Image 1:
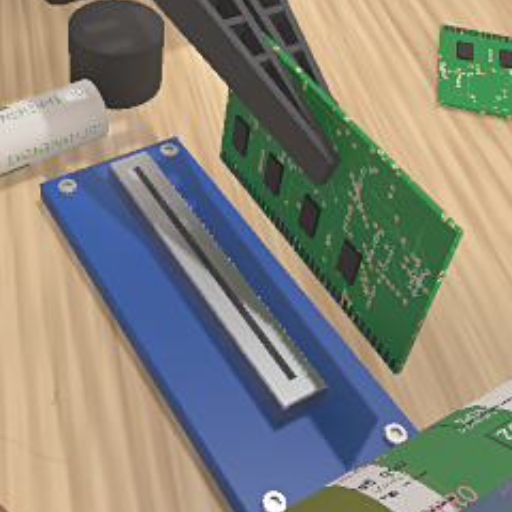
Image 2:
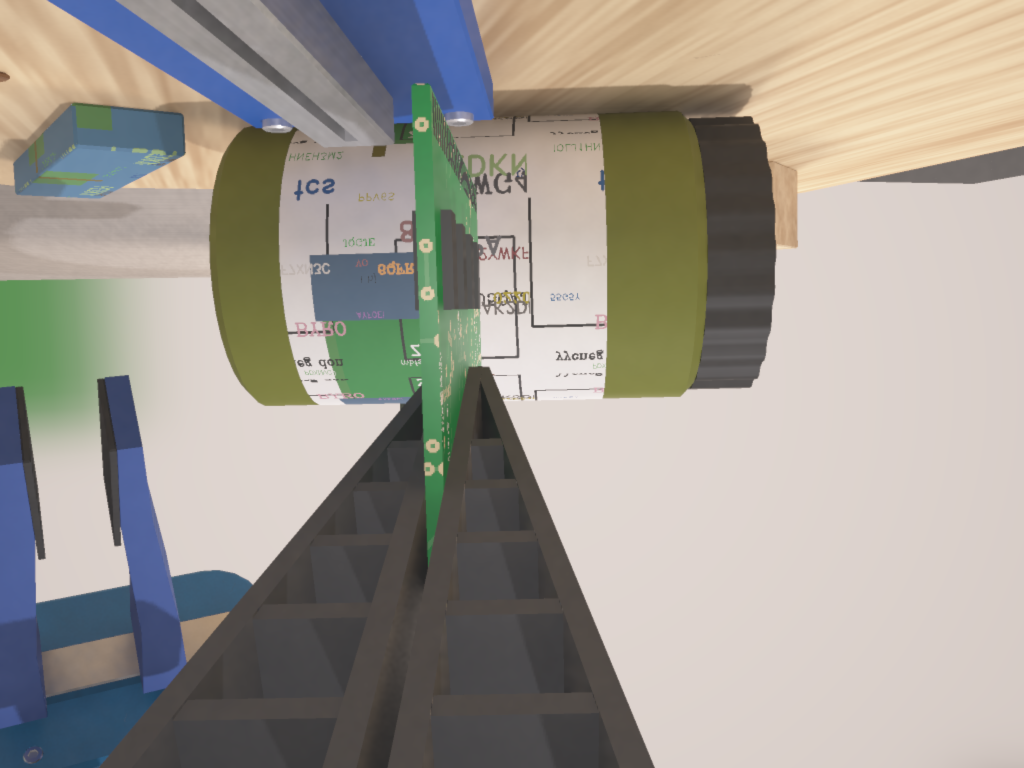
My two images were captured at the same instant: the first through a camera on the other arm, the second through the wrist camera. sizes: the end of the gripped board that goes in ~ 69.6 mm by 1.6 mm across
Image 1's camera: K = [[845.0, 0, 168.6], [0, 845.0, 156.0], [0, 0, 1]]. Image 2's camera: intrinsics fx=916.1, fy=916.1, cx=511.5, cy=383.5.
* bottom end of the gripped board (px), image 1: [300, 253]
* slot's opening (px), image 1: [206, 261]
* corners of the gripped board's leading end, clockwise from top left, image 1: [222, 162], [227, 160], [396, 367], [390, 370]
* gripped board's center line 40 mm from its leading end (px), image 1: [333, 122]
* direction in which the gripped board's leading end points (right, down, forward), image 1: [-0.05, 0.72, 0.69]
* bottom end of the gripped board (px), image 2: [453, 152]
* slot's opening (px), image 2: [283, 83]
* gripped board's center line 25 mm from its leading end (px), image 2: [460, 357]
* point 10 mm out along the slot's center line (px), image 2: [287, 176]
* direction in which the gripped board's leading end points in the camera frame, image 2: [-0.03, -1.00, -0.08]
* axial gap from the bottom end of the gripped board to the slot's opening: 0.6 cm
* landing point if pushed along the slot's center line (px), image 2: [452, 102]
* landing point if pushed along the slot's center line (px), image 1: [296, 270]
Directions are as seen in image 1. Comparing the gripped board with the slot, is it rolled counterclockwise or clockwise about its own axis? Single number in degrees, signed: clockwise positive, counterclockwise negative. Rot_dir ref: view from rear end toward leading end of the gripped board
1
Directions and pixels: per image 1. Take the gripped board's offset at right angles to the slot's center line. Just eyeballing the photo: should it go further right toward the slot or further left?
It should go further left.
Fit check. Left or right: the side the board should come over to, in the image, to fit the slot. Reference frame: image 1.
Left
